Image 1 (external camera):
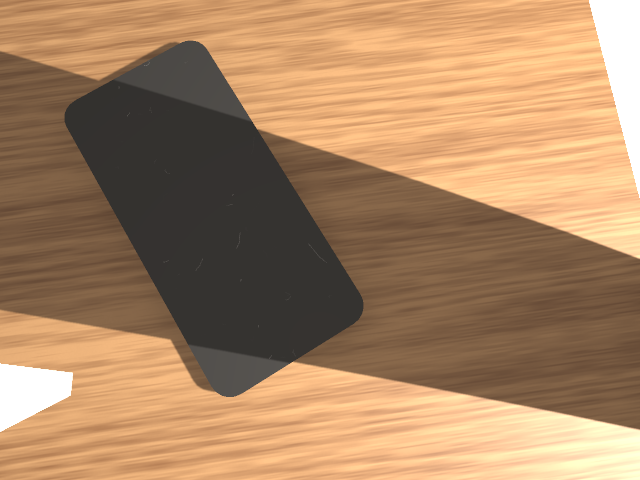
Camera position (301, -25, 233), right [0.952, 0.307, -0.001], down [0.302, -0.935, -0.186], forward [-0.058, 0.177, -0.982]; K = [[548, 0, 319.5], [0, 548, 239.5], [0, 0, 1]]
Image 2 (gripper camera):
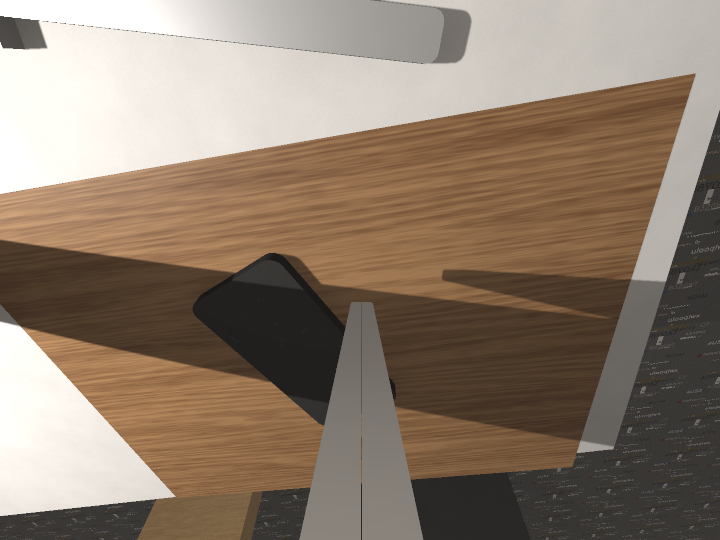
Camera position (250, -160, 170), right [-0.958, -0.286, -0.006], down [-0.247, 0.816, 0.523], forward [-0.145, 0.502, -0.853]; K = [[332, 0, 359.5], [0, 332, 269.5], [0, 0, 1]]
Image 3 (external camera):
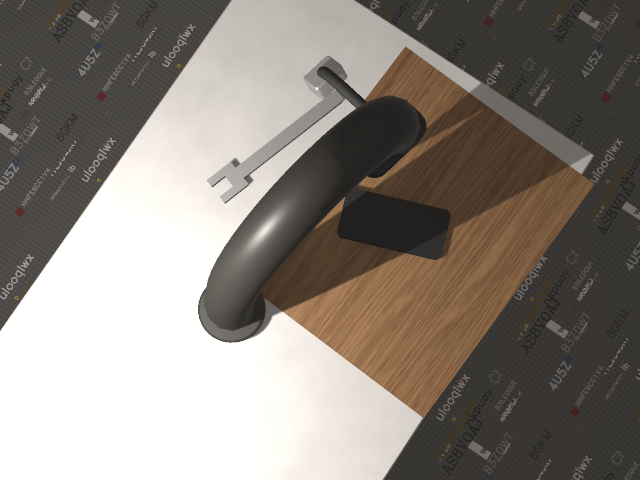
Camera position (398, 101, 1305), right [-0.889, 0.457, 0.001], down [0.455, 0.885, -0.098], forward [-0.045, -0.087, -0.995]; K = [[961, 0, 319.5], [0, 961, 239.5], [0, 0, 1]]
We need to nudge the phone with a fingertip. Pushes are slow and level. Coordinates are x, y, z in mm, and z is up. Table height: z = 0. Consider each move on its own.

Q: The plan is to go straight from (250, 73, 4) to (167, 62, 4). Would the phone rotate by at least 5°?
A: Yes.

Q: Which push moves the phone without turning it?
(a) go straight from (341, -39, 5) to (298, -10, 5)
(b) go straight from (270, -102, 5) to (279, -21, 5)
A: (a)

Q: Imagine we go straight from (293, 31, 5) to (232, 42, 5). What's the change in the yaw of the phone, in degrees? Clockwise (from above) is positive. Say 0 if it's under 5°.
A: -14

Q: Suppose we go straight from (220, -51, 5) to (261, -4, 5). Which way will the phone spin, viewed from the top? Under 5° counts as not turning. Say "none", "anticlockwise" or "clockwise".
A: anticlockwise

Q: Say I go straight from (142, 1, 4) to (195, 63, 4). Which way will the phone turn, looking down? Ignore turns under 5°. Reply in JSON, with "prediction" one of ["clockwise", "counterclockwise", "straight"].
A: {"prediction": "clockwise"}

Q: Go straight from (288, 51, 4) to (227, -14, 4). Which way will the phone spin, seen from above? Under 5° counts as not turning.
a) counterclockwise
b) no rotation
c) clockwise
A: c
